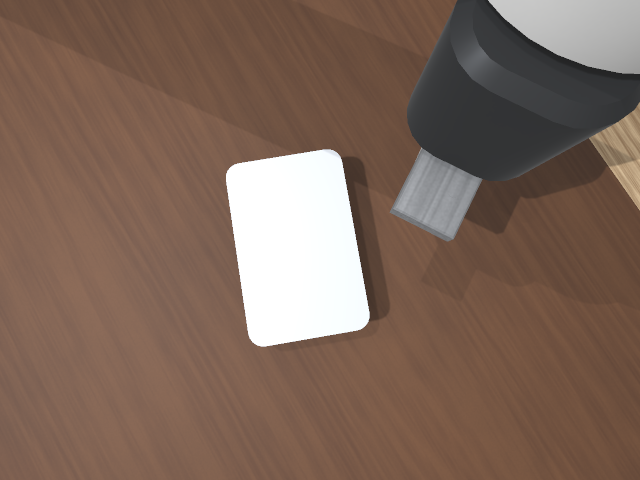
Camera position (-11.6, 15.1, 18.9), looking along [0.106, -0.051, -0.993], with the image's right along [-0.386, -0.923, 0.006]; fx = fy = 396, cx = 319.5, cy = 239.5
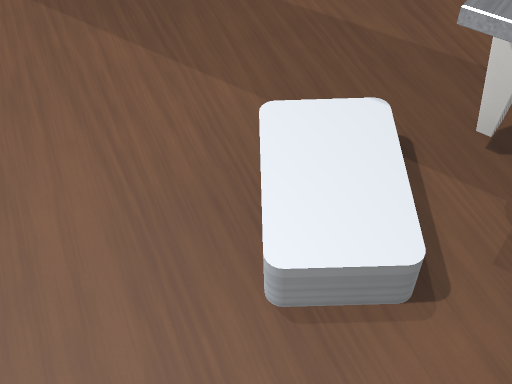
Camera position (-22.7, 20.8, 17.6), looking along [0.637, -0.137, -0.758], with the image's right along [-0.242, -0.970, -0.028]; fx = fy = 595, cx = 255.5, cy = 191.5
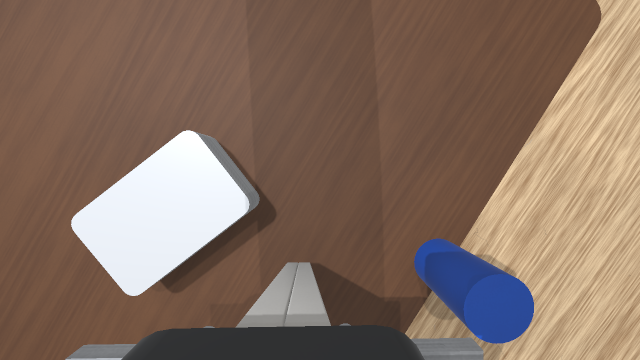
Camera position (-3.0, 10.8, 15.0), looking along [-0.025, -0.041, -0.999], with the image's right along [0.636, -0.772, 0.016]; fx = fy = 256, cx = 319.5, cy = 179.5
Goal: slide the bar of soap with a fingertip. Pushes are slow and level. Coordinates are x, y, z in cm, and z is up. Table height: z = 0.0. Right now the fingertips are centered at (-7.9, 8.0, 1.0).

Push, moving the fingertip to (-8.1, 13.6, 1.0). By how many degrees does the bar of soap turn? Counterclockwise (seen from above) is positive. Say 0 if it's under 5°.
15

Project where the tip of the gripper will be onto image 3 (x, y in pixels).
(216, 207)

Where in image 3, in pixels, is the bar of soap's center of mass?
(173, 210)
